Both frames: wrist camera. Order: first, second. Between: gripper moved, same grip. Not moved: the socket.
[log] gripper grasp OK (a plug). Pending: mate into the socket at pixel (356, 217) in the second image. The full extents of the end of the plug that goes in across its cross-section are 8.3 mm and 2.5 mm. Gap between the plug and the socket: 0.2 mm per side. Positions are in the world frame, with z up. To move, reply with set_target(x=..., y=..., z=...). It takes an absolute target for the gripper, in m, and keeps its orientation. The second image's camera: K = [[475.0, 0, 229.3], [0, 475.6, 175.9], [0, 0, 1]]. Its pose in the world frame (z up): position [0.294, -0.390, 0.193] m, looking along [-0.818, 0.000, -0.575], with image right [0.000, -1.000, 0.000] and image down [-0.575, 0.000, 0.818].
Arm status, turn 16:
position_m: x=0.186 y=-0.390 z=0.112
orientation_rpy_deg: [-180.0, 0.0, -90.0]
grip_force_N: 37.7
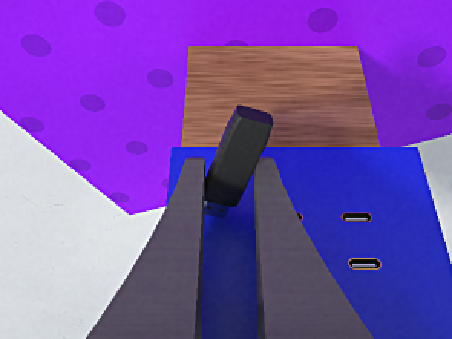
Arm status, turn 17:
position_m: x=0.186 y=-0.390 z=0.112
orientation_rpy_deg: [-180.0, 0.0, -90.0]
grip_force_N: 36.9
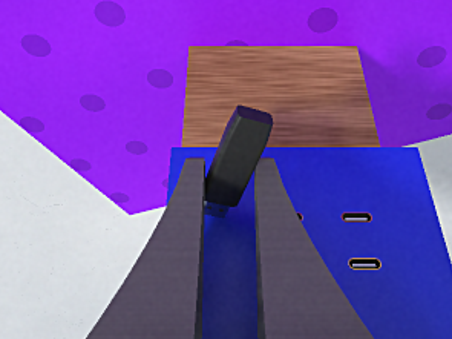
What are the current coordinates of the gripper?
x=0.186 y=-0.390 z=0.112
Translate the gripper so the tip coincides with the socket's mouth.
set_target(x=0.184, y=-0.434, z=0.112)
